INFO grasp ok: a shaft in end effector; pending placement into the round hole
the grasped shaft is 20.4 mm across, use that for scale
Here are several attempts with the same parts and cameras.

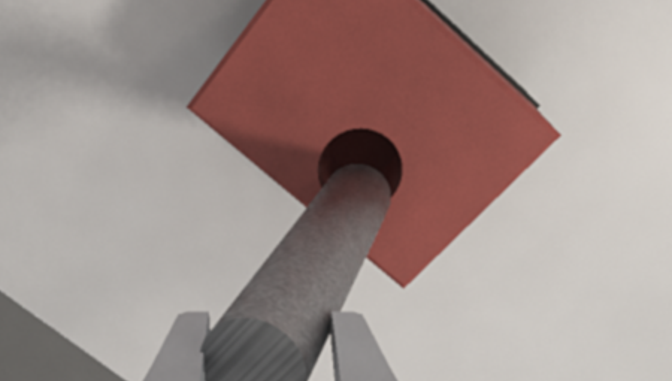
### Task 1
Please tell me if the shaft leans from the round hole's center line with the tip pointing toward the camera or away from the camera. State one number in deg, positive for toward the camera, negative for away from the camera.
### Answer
1

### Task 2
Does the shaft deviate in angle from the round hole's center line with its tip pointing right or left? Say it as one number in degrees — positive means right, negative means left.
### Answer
8

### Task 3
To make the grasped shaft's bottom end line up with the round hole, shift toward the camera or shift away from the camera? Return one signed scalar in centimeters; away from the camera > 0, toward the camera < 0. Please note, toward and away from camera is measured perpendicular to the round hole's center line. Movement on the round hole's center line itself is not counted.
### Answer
-0.74
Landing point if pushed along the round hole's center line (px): (357, 194)
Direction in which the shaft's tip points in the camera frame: [0.28, -0.41, 0.87]

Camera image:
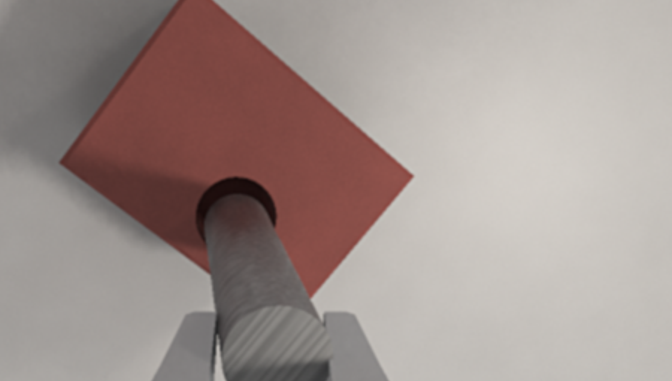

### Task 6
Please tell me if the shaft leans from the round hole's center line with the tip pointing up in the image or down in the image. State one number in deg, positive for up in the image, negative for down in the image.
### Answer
0

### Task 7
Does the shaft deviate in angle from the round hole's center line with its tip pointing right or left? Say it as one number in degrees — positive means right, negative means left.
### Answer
0

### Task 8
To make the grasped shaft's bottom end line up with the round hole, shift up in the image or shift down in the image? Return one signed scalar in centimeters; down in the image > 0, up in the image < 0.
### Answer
-0.24
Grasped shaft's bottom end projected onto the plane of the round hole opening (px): (236, 224)
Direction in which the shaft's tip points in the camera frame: [-0.11, -0.32, 0.94]

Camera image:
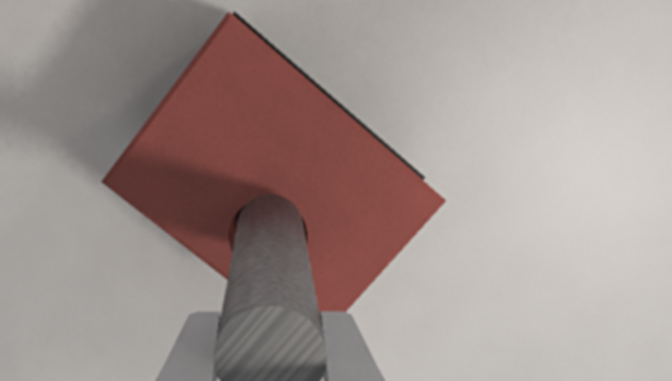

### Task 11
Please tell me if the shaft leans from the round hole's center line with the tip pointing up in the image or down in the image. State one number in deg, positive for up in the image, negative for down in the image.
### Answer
0

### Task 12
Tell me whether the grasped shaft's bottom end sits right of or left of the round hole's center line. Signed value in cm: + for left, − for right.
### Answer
-0.07

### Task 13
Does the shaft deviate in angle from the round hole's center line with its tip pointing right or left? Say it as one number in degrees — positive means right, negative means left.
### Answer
0

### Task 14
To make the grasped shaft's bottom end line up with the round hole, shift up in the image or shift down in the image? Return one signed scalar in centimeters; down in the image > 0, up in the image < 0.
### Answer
0.53
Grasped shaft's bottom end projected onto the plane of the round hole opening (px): (270, 221)
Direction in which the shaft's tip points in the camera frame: [0.00, -0.32, 0.95]

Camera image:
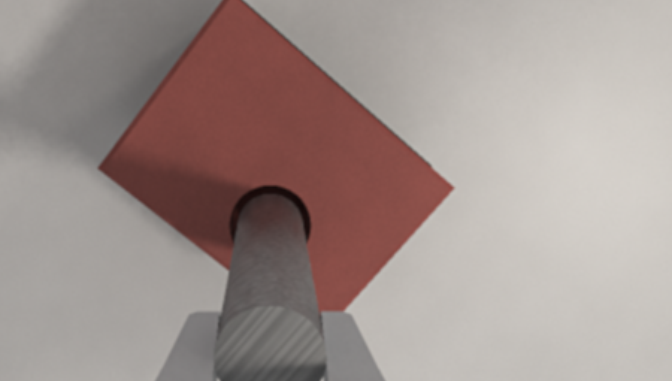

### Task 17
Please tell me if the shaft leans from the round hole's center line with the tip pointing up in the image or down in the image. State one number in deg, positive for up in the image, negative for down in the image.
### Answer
0

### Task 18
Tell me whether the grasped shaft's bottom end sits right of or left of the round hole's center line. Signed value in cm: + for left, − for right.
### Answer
0.00

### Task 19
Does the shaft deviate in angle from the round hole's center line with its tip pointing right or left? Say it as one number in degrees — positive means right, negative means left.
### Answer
0

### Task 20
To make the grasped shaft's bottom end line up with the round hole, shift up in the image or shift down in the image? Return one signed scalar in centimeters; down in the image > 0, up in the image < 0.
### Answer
0.00
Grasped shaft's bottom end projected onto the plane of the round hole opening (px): (270, 225)
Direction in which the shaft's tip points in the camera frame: [0.00, -0.32, 0.95]
